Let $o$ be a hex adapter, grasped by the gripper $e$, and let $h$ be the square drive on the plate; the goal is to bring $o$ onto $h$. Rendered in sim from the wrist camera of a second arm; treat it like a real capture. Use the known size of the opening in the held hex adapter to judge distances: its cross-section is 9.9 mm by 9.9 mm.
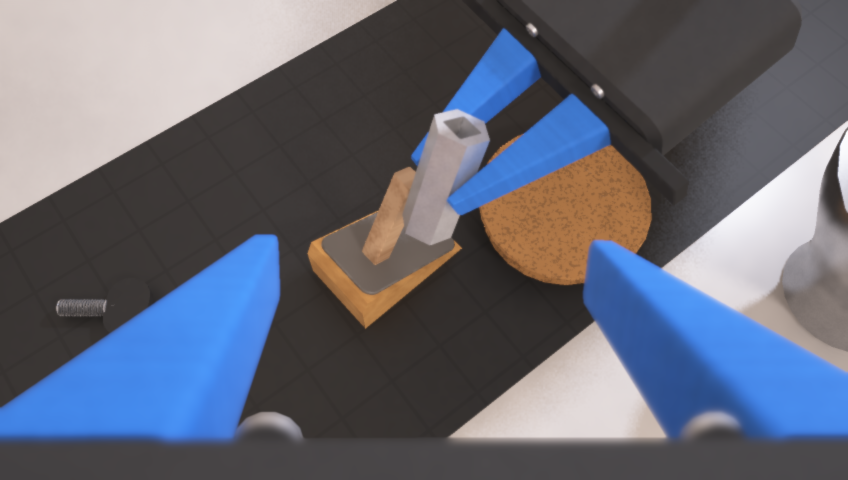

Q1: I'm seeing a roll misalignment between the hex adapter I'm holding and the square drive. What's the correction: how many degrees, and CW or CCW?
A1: 8.6° CCW
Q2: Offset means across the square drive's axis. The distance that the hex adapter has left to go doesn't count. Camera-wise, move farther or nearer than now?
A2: Farther
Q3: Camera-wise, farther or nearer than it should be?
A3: Nearer
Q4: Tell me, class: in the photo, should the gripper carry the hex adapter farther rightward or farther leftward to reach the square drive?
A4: It should carry it farther leftward.
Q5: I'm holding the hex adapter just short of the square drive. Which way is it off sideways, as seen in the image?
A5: Right.
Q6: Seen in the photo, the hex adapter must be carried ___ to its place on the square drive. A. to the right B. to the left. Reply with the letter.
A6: B
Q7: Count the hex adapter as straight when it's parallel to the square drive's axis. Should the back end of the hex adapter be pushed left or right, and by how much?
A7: Right, 5.0°
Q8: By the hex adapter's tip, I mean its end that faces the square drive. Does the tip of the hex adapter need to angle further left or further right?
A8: Further left
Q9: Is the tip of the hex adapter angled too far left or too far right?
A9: Too far right
